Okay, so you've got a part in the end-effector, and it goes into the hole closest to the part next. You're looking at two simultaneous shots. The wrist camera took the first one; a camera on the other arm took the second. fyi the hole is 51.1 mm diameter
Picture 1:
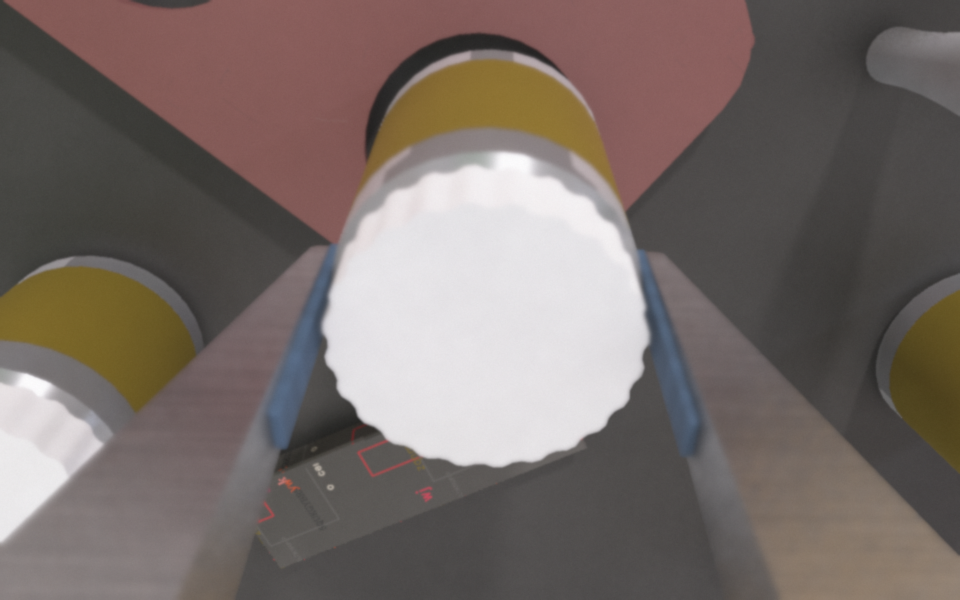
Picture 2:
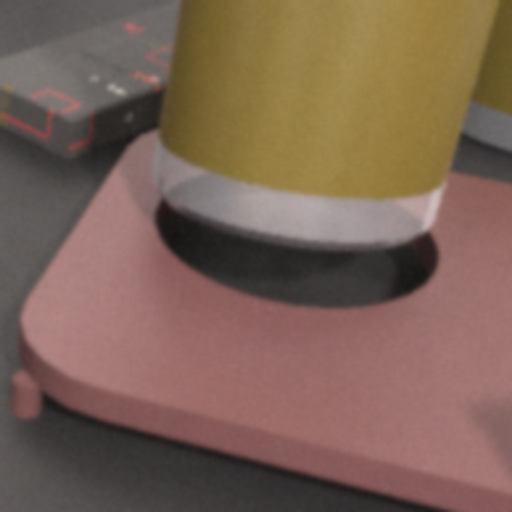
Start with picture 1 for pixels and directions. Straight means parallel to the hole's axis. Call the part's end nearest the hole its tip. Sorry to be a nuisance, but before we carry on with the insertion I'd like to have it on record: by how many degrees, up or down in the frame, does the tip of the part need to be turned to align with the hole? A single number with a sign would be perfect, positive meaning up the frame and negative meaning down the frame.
-8°

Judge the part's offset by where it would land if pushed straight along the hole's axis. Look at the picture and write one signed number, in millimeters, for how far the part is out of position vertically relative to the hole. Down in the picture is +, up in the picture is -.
+1.0 mm

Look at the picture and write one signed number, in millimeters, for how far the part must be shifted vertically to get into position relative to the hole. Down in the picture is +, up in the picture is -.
-1.0 mm

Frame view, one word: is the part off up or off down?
down

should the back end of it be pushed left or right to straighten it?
right

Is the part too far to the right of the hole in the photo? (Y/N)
Y

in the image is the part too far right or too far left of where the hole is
too far right

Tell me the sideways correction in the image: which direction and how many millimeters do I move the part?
Left, 2.2 mm
